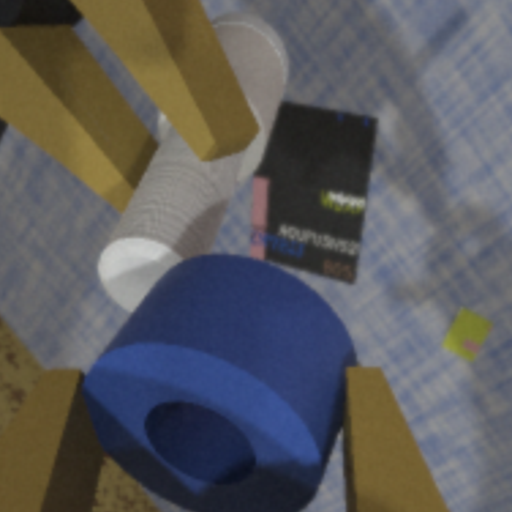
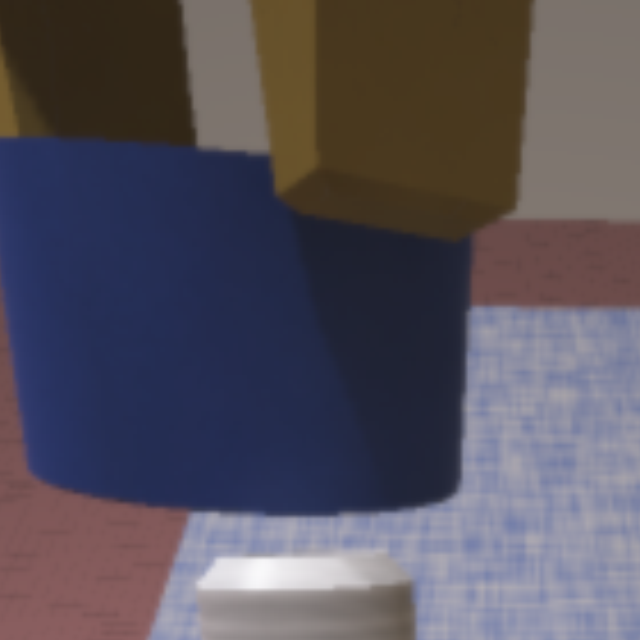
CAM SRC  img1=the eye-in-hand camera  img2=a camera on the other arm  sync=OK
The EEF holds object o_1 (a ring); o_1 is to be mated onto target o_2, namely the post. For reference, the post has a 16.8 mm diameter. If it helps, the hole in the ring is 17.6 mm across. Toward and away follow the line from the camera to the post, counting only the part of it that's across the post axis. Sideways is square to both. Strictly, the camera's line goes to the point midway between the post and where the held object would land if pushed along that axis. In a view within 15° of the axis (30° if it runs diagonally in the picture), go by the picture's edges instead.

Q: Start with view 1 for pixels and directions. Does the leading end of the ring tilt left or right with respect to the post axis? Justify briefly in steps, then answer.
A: Leading end at (249, 352)
20 mm back along its center line: (204, 436)
If it were straight, that would be at (227, 443)
The difference has a component of 23.2 px left
At about 6.71 px/mm, that's 23.2 / 6.71 = 3.5 mm
Its back end leans asin(3.5 / 20) = 10° that way, so its leading end points right
Answer: right
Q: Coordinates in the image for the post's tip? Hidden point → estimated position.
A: (144, 288)
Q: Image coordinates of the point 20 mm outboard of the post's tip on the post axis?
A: (107, 371)
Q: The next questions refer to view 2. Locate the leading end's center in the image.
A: (250, 476)
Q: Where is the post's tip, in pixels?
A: (303, 554)
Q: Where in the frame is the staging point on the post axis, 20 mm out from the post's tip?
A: (277, 238)
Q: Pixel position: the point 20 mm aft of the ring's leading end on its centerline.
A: (238, 196)
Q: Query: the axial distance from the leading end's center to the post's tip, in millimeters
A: 5.9 mm
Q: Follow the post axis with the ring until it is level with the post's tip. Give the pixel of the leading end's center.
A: (258, 548)
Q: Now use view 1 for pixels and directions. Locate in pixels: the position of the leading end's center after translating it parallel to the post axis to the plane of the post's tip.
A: (255, 329)
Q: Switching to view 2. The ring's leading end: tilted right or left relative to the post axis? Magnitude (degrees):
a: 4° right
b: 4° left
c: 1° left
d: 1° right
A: b
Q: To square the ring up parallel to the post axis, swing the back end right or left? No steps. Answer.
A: left
